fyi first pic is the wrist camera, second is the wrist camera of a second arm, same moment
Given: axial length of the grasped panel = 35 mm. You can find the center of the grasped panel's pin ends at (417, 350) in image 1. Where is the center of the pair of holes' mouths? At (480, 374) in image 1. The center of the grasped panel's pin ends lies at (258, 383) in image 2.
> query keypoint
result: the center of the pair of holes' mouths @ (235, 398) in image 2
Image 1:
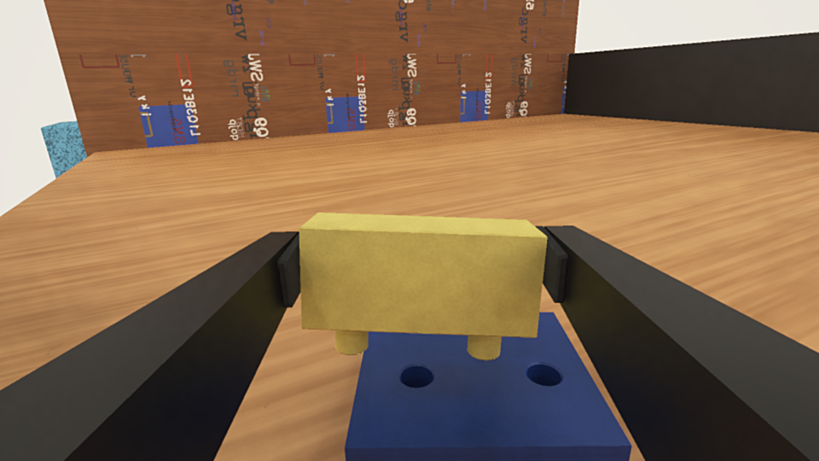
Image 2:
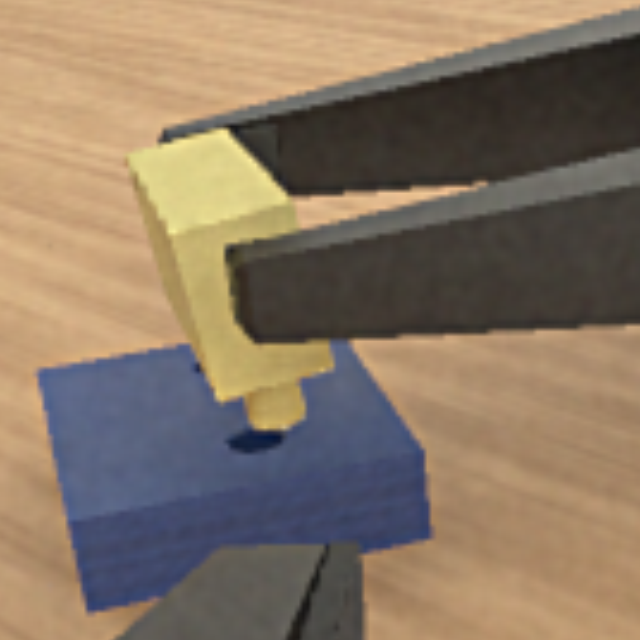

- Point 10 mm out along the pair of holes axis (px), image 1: (480, 344)
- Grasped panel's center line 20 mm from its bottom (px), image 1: (420, 280)
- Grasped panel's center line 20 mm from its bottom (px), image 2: (226, 268)
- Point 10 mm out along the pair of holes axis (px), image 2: (227, 346)
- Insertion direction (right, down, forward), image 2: [0.06, 0.88, 0.48]
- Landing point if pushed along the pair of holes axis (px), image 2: (265, 435)
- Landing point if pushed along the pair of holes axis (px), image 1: (418, 379)
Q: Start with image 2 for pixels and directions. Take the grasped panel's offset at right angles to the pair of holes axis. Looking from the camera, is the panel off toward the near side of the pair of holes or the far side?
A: Near side
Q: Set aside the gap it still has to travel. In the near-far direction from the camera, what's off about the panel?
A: It's too near the camera.
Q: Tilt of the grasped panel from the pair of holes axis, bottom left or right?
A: Right
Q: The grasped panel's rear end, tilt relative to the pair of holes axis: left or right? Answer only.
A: Left
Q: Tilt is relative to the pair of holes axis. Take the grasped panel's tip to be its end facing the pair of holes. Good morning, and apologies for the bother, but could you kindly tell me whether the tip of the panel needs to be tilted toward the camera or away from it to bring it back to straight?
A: Away
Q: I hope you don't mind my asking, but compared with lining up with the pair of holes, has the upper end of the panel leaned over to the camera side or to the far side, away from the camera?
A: Far side
